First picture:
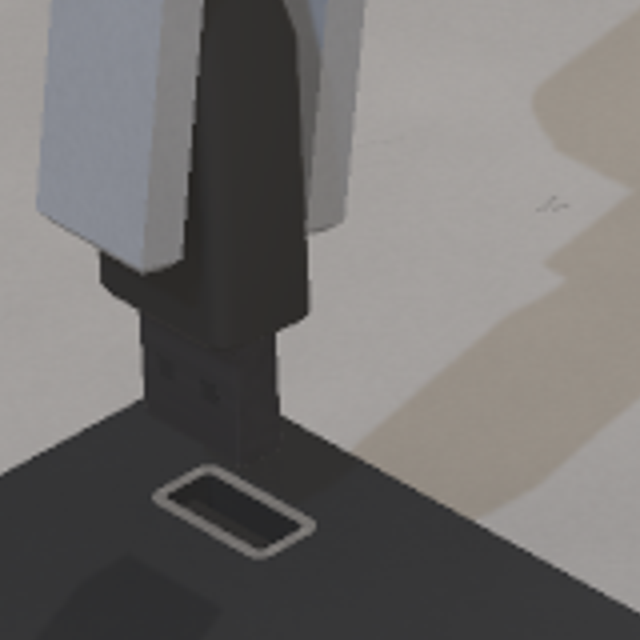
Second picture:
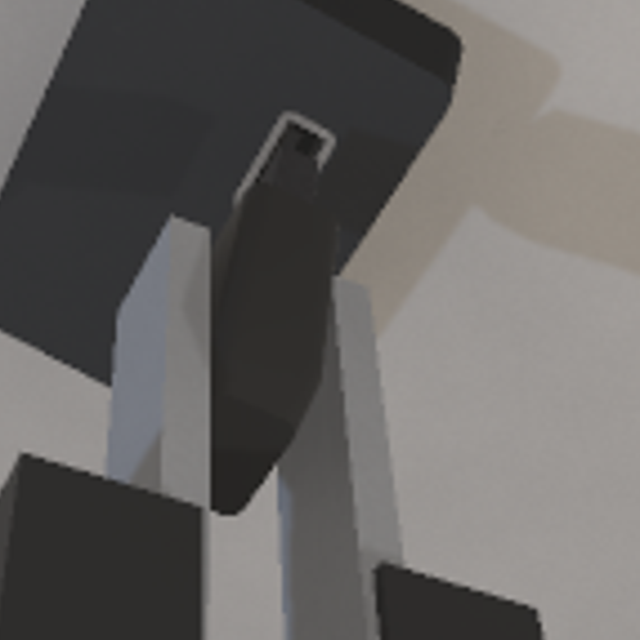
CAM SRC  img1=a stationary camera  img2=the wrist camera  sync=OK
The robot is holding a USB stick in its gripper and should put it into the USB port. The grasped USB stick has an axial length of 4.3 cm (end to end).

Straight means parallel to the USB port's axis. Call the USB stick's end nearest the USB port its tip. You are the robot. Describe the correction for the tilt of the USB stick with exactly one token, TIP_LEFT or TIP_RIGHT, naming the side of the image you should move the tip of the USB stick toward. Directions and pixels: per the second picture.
TIP_RIGHT
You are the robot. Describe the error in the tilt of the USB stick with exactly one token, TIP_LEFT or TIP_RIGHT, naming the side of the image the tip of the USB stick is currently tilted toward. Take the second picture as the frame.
TIP_LEFT
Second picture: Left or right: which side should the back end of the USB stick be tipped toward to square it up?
Left
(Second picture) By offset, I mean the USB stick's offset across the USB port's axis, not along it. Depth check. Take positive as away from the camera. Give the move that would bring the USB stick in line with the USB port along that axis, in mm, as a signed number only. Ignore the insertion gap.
+1
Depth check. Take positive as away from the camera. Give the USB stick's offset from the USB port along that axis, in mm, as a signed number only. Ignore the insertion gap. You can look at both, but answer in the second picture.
-1
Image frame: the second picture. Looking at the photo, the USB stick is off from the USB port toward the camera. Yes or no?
Yes
